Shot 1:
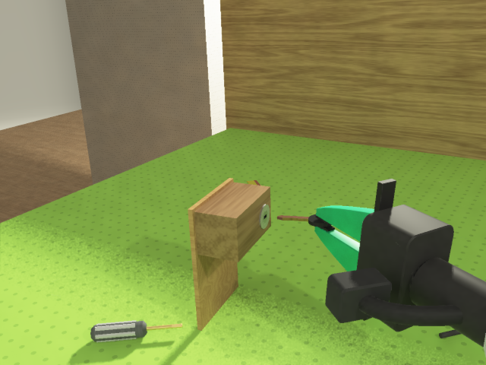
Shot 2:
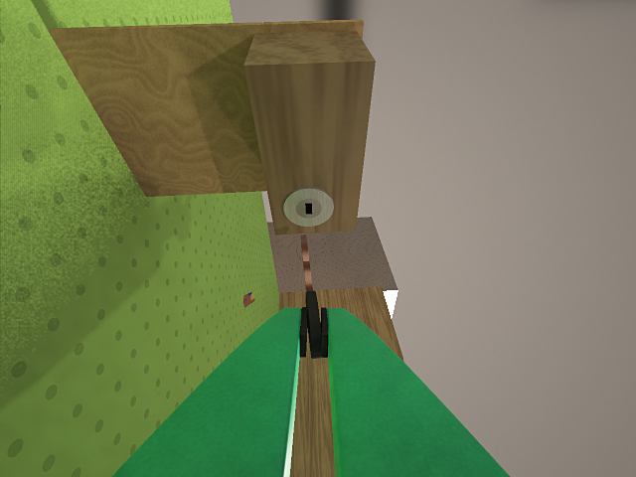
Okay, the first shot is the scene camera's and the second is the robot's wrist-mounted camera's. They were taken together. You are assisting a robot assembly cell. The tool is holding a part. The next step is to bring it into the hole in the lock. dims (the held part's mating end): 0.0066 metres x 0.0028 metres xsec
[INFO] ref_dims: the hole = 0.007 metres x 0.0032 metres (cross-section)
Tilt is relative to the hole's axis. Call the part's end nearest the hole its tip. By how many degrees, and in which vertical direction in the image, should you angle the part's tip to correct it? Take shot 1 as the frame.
5° up
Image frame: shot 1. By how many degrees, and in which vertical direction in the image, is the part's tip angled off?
5° down
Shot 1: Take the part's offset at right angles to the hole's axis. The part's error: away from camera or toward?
Away from the camera.
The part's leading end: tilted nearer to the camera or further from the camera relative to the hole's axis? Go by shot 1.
Nearer
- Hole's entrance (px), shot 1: [265, 216]
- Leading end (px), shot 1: [277, 217]
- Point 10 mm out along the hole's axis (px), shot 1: [274, 218]
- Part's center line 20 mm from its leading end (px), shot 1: [296, 218]
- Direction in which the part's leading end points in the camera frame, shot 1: [-0.93, -0.03, 0.35]
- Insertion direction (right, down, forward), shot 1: [-0.91, -0.11, 0.41]
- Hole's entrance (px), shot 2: [308, 208]
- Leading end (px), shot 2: [303, 236]
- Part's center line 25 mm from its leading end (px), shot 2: [308, 280]
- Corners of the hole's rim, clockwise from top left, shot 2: [305, 203], [311, 203], [312, 213], [305, 214]
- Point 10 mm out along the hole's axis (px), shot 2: [309, 223]
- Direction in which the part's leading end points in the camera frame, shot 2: [-0.12, -0.79, 0.61]
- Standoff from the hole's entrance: 9.4 mm
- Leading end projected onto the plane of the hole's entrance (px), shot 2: [302, 222]
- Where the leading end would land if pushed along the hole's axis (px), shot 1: [268, 216]
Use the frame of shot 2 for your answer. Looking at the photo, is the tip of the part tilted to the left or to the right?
To the left.
